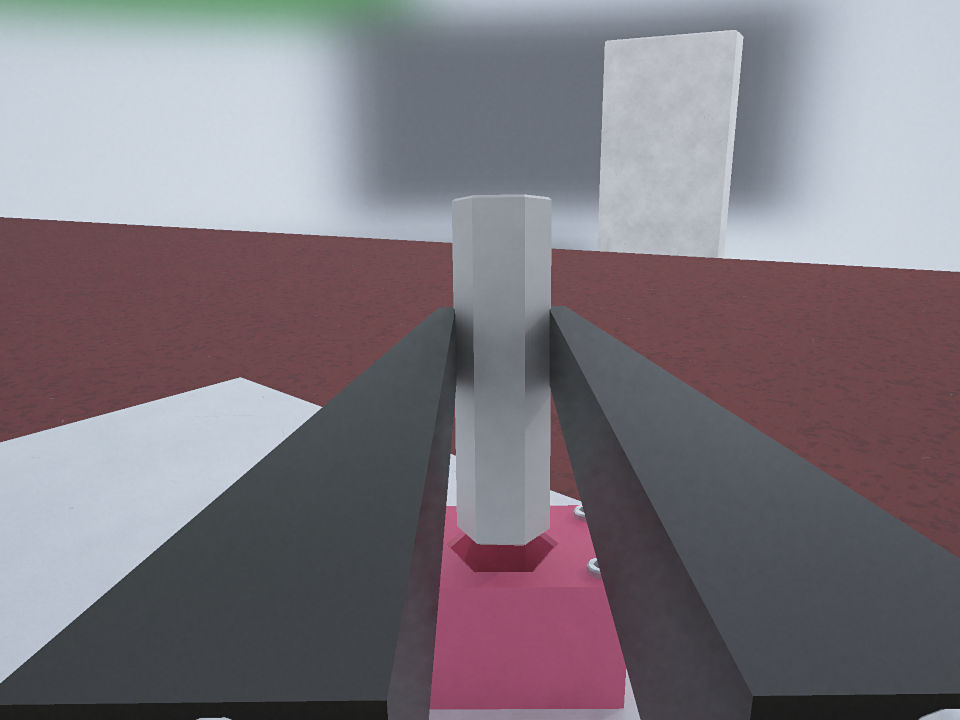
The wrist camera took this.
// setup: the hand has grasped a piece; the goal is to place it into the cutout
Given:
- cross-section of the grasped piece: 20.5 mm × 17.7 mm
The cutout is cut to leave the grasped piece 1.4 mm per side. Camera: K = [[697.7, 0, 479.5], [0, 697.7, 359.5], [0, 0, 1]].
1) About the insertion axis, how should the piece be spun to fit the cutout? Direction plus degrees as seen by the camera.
CCW 5°
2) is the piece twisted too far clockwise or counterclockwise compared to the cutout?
clockwise
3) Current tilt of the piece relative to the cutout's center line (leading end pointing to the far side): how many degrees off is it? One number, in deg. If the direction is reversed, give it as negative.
-8
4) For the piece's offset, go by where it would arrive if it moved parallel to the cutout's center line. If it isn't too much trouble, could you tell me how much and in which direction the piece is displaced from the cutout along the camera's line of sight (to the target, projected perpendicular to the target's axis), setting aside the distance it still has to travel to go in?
5.1 mm toward the camera
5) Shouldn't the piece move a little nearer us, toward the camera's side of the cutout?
No
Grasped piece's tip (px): (503, 529)
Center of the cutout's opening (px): (502, 543)
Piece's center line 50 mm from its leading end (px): (501, 302)
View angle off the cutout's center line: 58°
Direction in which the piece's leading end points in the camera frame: [0.01, 0.99, 0.15]
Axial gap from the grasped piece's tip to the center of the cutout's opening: 6.8 mm
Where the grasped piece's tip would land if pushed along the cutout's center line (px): (503, 556)
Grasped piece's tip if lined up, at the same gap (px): (502, 517)
